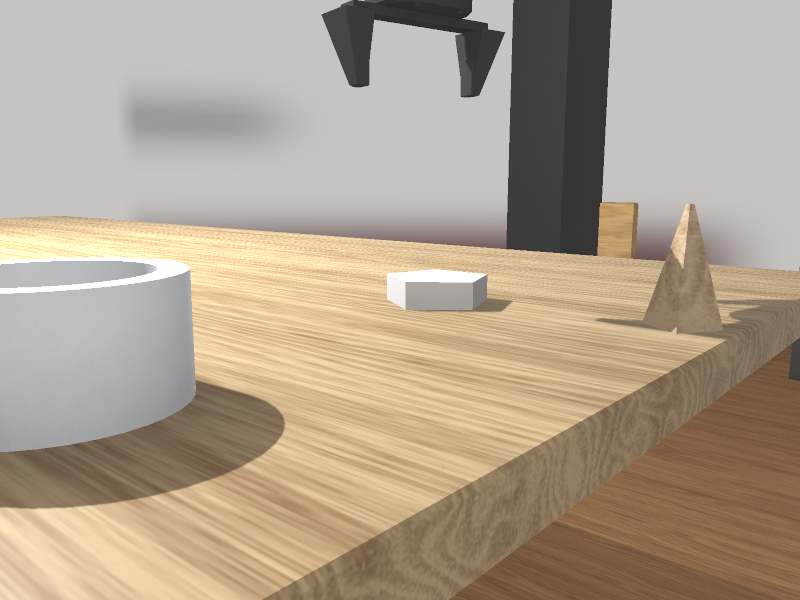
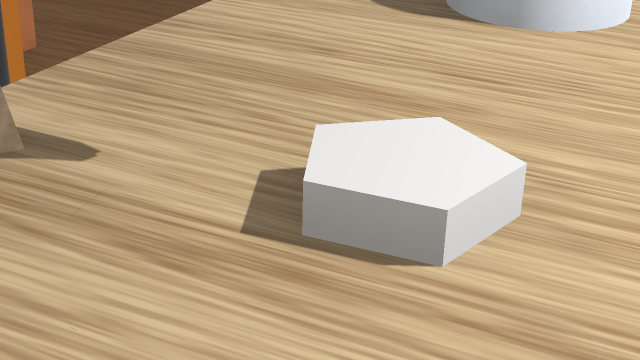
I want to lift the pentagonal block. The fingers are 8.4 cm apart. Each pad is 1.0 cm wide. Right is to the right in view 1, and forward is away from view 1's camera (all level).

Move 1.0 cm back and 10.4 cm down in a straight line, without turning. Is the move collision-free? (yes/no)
yes
